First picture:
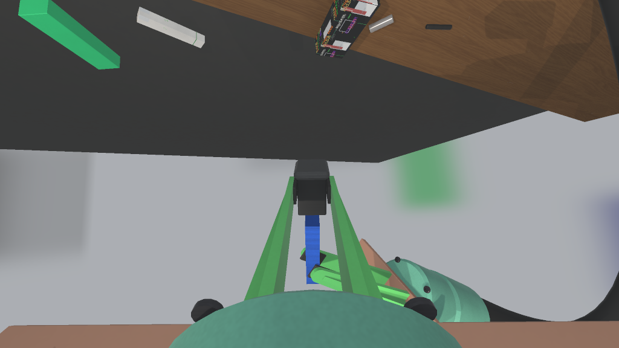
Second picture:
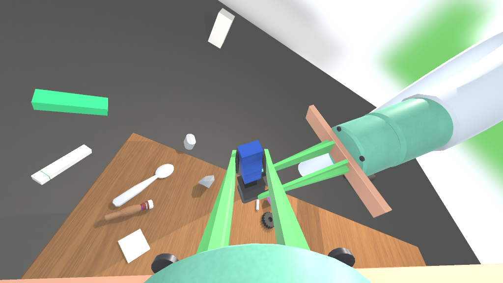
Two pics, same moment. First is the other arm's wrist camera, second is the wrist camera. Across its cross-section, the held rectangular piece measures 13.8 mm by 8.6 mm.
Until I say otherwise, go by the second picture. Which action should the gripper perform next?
It's lined up and straight, so slide it straight in.
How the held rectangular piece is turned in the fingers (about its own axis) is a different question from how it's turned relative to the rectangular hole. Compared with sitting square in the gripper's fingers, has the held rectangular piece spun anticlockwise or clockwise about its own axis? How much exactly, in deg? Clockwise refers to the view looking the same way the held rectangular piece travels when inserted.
Anticlockwise, 19°
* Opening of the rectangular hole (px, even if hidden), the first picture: (312, 206)
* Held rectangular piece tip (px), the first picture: (312, 220)
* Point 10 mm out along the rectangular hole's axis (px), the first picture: (312, 220)
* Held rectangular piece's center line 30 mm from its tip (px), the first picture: (312, 259)
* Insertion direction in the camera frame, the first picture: [-0.02, -0.93, -0.36]
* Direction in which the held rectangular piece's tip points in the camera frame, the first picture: [-0.02, -0.93, -0.36]
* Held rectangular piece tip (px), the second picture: (251, 176)
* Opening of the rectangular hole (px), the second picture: (251, 181)
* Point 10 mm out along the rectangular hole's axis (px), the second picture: (251, 176)
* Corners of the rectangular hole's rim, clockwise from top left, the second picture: (241, 179), (257, 173), (260, 182), (245, 188)
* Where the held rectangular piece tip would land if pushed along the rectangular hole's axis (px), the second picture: (251, 181)
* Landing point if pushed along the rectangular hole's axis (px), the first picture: (312, 206)
